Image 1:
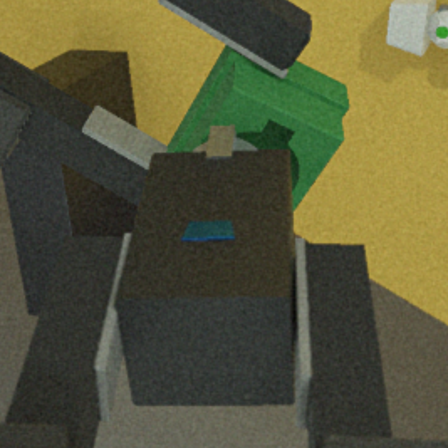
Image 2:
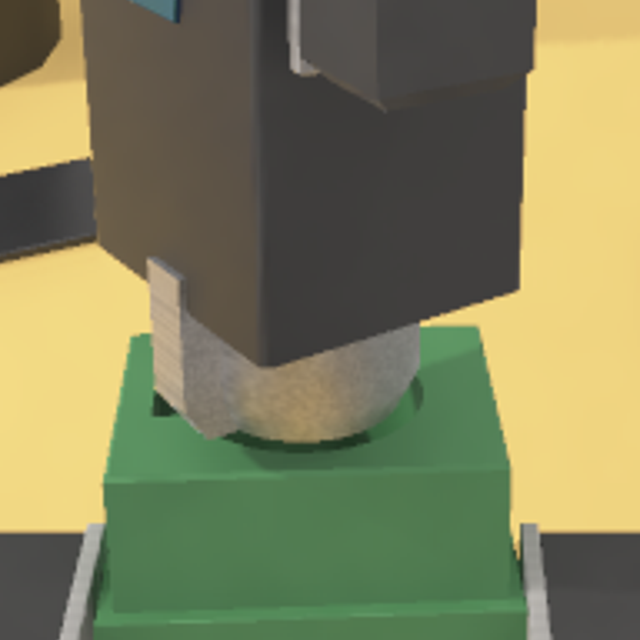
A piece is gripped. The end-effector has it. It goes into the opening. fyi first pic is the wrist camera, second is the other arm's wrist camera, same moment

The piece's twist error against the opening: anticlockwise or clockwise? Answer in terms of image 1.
The twist error is anticlockwise.
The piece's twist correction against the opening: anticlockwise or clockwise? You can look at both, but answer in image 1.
The twist correction is clockwise.
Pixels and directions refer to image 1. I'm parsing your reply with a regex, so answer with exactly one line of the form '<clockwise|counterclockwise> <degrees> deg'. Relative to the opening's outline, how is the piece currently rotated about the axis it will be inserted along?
counterclockwise 31.7 deg
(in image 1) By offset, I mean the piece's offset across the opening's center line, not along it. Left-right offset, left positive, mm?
5.3 mm
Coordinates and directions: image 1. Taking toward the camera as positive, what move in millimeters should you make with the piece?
-2.5 mm
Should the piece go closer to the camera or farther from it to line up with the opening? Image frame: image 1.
Farther
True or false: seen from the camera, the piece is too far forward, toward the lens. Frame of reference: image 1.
True
